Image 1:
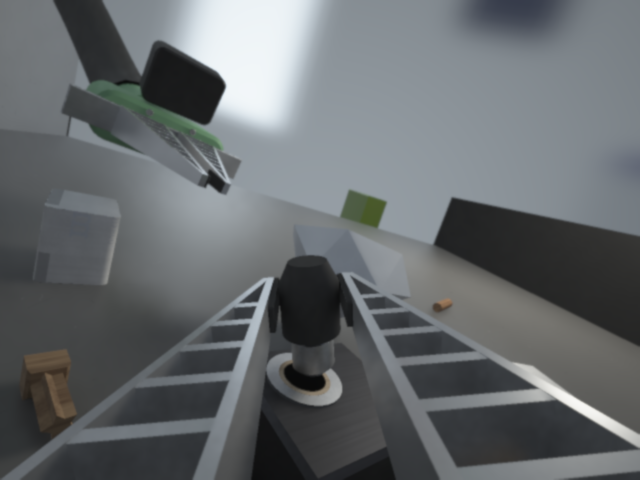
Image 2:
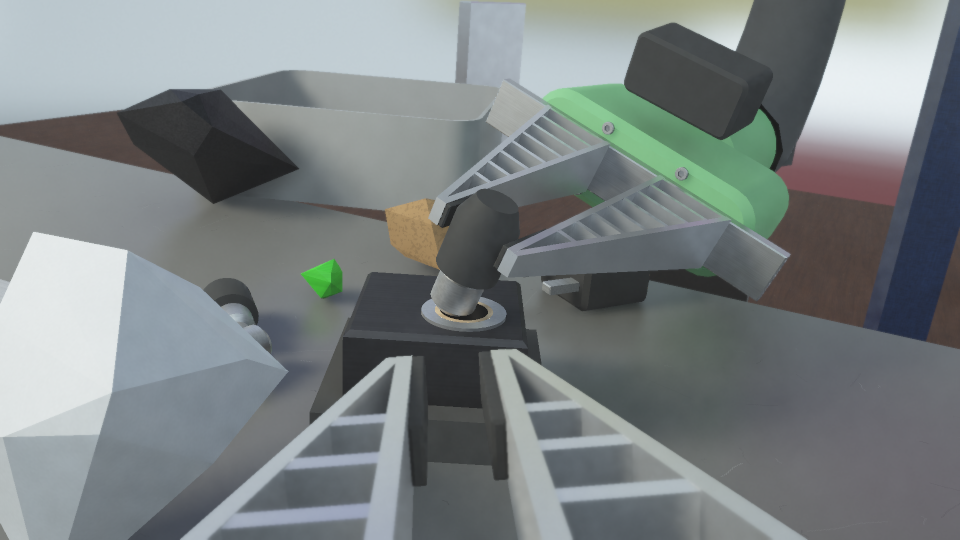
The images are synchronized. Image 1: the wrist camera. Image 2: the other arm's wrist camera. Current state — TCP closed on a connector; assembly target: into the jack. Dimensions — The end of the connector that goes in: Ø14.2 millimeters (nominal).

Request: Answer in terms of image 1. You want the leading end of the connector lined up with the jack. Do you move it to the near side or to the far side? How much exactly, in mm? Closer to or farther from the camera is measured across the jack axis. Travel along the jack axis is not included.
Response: 4 mm to the near side
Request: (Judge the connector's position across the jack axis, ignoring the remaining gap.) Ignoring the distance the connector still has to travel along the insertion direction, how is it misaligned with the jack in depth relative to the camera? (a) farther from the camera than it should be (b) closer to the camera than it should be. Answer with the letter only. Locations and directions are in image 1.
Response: a
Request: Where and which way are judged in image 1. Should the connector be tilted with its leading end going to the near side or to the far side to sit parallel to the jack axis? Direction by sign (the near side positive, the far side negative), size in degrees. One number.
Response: 6
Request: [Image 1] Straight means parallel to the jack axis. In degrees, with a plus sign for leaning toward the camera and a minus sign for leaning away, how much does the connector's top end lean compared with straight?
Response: +6°
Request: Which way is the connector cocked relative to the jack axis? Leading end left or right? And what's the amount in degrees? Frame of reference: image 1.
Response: 20° right
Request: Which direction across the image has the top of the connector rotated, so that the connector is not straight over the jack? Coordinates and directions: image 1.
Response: Left
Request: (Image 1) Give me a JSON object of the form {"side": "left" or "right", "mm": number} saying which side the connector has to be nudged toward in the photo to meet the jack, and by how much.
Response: {"side": "left", "mm": 2}
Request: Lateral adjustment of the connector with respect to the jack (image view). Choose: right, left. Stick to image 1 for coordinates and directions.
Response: Left
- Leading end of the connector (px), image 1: (313, 367)
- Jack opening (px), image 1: (304, 376)
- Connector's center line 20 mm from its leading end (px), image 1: (310, 313)
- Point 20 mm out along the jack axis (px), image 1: (323, 322)
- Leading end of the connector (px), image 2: (450, 305)
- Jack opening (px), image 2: (464, 310)
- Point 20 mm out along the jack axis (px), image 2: (468, 248)
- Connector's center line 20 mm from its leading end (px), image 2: (474, 252)
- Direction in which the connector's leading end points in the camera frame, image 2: [-0.37, 0.79, 0.49]
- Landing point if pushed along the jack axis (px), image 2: (450, 311)
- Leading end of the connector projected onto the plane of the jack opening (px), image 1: (312, 371)
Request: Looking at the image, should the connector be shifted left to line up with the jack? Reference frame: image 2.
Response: No
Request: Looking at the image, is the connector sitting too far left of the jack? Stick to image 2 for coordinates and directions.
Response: Yes
